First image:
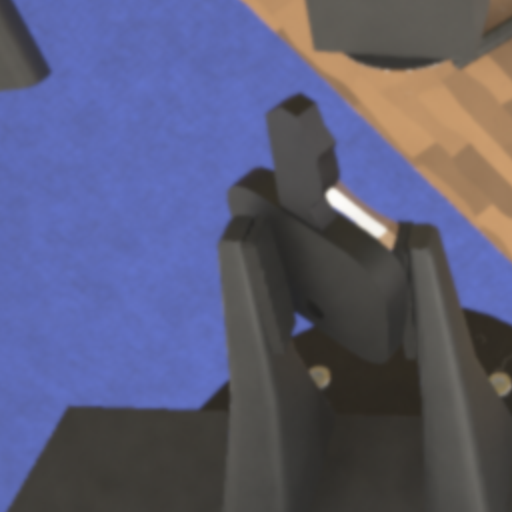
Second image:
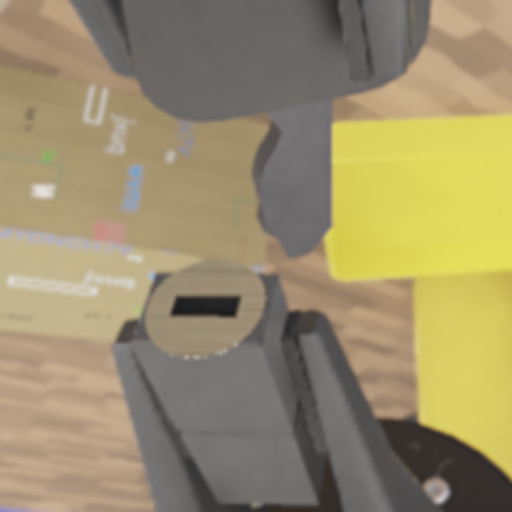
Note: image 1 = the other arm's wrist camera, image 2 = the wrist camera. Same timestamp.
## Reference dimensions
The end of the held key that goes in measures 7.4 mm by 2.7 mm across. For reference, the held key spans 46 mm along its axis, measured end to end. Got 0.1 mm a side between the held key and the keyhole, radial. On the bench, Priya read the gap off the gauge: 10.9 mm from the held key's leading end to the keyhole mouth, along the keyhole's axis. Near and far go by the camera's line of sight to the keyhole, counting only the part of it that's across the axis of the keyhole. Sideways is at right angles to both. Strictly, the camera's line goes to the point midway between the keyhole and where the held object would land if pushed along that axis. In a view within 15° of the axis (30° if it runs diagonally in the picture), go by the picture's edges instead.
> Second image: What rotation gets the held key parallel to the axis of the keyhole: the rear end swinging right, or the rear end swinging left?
Left
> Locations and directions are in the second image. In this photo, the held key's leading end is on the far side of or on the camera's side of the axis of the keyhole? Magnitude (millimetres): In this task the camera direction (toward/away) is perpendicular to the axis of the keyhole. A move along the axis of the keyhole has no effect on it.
Camera's side, 5.2 mm
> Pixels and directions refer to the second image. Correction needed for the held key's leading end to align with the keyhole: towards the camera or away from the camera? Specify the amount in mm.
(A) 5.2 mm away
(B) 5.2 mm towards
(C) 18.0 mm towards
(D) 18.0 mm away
A
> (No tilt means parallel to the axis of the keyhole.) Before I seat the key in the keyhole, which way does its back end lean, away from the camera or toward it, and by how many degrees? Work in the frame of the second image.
Away from the camera, by 4 degrees.
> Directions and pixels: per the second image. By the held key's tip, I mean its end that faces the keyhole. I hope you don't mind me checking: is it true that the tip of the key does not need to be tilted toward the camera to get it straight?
Yes
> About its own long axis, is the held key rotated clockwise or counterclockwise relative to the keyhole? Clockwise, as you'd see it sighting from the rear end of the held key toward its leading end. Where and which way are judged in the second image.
Counterclockwise
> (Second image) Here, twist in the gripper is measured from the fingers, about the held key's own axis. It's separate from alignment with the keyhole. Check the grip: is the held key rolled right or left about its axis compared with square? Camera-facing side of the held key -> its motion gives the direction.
Right
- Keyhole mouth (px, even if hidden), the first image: (407, 27)
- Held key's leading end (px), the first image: (298, 104)
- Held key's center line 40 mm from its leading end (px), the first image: (322, 296)
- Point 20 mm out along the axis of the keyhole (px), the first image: (421, 174)
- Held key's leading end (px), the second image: (295, 248)
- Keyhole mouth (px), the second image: (205, 306)
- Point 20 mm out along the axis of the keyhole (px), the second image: (157, 191)
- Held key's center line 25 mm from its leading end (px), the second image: (287, 46)
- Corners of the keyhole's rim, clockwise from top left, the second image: (175, 295), (242, 296), (236, 317), (169, 316)
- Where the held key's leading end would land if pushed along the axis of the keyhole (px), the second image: (311, 306)
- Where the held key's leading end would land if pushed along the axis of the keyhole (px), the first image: (281, 19)
